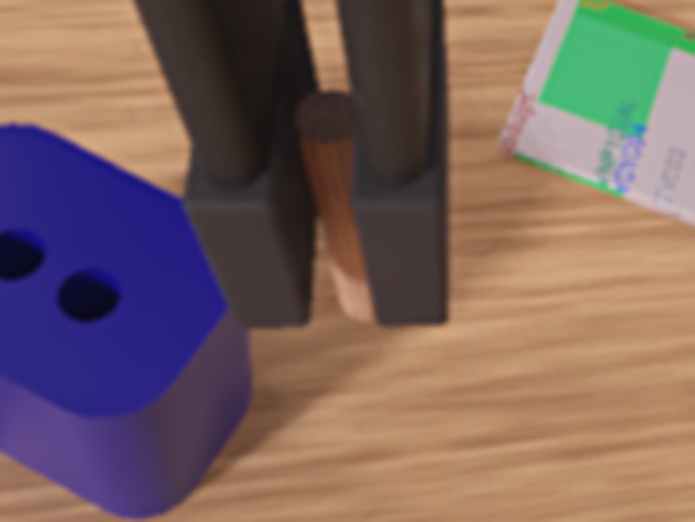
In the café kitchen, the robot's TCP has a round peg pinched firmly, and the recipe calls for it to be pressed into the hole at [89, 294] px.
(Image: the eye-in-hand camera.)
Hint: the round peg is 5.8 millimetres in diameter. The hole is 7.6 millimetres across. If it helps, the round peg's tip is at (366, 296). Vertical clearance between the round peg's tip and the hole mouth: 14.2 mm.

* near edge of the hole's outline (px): (89, 322)
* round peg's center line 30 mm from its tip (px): (335, 145)
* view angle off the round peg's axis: 27.2 deg
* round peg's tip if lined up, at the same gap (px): (70, 235)
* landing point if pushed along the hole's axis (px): (358, 350)
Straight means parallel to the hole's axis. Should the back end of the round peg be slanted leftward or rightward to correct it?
It should be slanted rightward.
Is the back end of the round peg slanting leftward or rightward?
It slants leftward.
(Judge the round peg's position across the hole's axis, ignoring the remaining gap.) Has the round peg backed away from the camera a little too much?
No
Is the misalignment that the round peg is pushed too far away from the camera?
No
